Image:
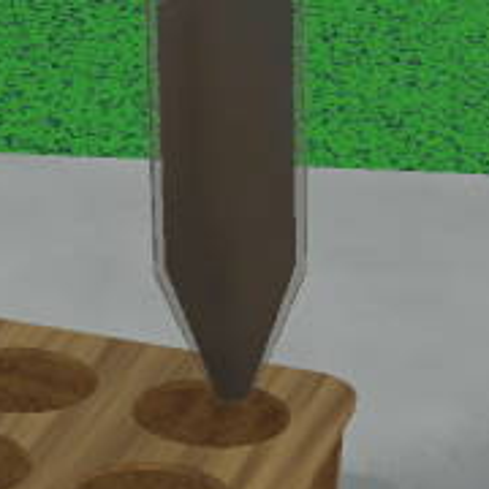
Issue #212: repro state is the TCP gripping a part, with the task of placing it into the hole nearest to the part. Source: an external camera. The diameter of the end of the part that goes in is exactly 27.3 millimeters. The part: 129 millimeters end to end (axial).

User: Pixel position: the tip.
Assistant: (233, 398)
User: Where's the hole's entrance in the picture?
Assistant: (211, 412)
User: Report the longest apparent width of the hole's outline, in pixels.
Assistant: 158 px
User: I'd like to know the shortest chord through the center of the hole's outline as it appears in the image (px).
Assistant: 68 px
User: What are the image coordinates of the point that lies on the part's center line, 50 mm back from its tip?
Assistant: (227, 128)
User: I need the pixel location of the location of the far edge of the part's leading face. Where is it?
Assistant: (233, 391)
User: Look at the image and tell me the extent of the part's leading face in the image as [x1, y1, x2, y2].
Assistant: [214, 391, 252, 405]
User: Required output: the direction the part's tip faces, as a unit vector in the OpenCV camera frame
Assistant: [0.04, 0.89, 0.45]
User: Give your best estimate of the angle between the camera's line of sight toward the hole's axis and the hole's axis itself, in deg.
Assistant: 65°
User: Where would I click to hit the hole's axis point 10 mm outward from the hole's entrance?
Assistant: (214, 361)
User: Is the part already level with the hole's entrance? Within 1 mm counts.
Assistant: yes
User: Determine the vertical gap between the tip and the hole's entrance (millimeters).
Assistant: 0.5 mm
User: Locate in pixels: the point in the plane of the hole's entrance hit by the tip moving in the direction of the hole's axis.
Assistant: (233, 400)
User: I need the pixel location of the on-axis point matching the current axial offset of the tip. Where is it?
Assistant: (211, 409)
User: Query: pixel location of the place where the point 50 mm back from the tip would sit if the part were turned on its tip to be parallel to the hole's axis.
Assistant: (250, 134)
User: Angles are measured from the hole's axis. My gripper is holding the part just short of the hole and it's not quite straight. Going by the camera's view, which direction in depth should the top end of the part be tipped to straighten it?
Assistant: Toward the camera
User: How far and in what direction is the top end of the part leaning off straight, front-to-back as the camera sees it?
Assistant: 3° away from the camera
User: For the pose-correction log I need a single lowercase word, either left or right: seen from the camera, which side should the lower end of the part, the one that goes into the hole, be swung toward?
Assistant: left
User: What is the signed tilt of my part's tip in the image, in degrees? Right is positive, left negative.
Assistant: 5°
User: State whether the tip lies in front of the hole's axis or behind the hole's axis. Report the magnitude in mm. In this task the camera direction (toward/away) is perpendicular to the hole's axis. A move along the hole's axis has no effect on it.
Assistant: behind, 5.4 mm
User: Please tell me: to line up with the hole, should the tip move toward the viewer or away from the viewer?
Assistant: toward
